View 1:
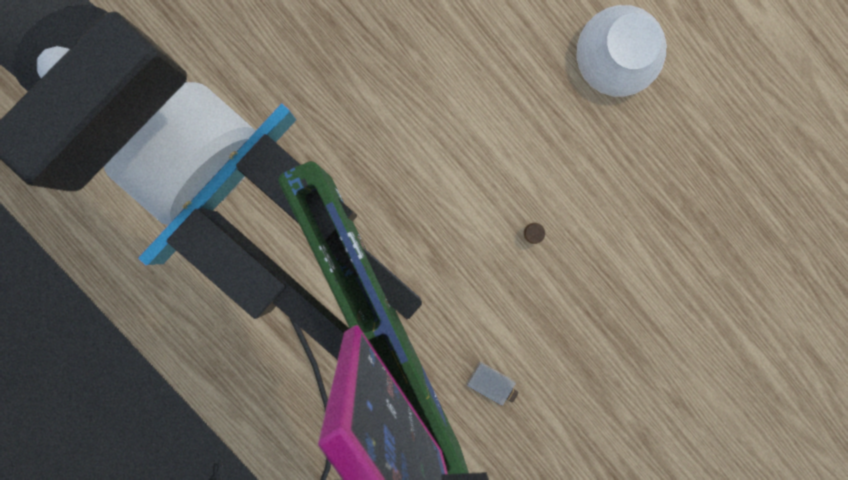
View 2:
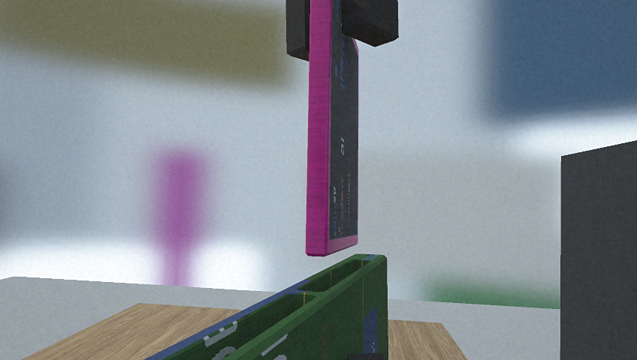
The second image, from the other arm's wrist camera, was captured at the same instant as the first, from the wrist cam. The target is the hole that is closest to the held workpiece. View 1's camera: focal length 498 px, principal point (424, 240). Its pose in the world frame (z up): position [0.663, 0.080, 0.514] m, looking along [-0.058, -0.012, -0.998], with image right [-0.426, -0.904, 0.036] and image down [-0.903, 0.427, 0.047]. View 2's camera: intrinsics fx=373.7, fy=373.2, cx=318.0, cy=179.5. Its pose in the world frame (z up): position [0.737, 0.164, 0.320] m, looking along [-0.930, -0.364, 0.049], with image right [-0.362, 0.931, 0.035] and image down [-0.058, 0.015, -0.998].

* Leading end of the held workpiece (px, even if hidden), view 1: (393, 393)
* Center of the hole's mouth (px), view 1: (409, 406)
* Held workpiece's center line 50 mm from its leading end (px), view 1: (398, 449)
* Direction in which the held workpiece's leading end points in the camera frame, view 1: [-0.10, -0.08, 0.99]
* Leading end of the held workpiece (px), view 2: (337, 249)
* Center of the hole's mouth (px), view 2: (341, 271)
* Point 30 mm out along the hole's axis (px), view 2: (340, 201)
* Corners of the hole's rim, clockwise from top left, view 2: (295, 289), (353, 258), (372, 259), (322, 292)
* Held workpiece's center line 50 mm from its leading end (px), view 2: (338, 126)
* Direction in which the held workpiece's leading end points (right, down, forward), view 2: [-0.02, 0.99, -0.11]
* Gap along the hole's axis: 1.1 cm
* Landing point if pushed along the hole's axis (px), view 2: (337, 277)
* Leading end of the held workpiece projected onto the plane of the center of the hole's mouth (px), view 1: (393, 385)

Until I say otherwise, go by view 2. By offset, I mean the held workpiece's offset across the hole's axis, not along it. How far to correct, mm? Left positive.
-2 mm

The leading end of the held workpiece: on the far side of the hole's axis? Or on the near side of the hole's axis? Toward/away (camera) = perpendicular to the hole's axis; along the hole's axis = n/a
Near side

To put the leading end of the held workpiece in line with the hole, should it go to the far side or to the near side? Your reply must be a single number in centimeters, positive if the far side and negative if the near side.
1.2

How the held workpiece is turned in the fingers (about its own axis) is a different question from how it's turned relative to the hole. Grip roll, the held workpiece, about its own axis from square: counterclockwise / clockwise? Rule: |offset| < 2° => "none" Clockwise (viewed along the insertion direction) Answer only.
Counterclockwise

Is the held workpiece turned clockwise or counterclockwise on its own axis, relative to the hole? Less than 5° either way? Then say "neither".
Counterclockwise

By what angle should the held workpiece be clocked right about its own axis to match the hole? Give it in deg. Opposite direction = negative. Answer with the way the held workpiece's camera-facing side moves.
-7

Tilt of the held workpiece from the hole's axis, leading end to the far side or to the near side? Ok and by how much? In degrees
Near side, 3°

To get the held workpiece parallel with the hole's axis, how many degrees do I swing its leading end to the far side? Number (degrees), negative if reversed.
3

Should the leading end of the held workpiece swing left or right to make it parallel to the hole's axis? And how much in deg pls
Right, 1°
